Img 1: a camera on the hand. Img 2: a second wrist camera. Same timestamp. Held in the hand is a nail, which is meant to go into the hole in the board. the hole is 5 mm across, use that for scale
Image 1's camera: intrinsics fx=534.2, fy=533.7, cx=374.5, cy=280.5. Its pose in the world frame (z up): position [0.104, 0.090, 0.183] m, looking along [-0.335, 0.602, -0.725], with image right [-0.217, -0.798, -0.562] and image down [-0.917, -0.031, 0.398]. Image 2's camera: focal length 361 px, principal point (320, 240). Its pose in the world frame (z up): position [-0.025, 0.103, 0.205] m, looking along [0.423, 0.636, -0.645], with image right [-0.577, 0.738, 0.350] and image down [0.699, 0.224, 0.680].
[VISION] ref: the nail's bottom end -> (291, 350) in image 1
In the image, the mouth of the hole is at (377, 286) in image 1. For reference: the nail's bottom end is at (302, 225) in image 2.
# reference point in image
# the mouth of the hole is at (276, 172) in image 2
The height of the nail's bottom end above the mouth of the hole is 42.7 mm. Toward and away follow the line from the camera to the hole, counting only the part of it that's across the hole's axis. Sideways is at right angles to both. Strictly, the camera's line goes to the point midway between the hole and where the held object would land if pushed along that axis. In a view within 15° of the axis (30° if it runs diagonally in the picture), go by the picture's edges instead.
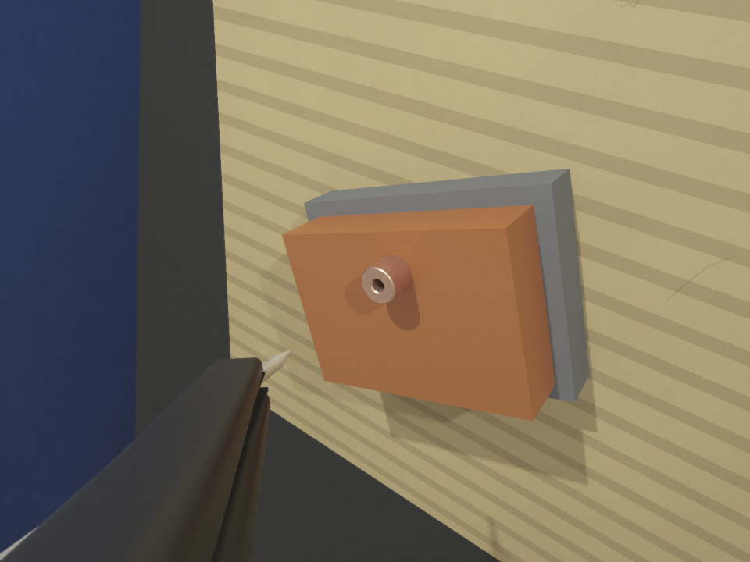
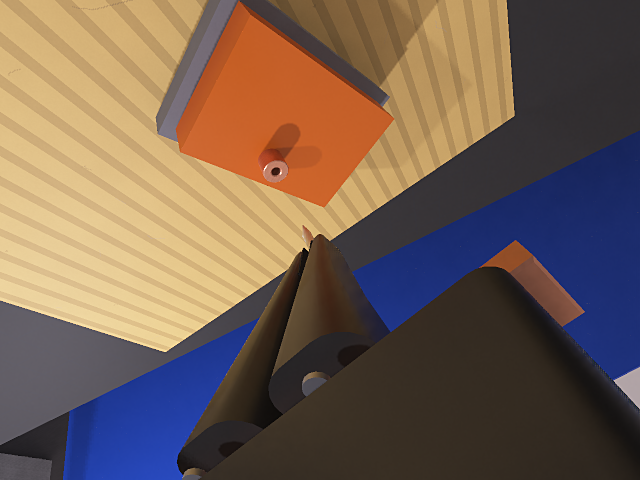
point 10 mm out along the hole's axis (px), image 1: (359, 298)
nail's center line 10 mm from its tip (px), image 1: (267, 369)
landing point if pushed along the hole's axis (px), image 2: (276, 171)

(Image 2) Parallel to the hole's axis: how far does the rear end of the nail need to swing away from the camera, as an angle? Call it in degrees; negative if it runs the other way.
2
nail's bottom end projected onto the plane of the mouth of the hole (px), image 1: (378, 287)
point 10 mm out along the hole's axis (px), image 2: (281, 183)
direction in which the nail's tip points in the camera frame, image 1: [0.53, -0.40, 0.75]
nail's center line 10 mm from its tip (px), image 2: (309, 240)
